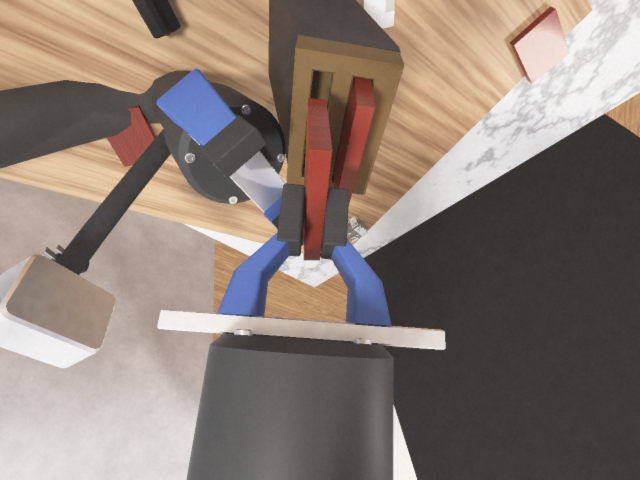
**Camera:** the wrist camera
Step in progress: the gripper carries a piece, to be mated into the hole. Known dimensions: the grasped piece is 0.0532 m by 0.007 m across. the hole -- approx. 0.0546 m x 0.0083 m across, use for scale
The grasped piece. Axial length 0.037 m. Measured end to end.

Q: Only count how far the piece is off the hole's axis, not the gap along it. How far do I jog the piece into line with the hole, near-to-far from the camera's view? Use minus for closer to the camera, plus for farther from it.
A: -3.3 mm

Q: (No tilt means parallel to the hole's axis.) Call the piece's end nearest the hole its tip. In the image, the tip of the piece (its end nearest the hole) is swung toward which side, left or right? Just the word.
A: left

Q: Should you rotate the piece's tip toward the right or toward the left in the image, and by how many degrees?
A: Toward the right, 4°

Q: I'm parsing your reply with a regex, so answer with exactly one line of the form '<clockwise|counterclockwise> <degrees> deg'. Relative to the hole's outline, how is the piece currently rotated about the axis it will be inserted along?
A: counterclockwise 3 deg

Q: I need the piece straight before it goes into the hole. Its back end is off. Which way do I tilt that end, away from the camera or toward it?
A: Away from the camera.

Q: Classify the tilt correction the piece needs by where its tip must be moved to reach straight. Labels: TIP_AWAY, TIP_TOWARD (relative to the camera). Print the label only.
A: TIP_TOWARD
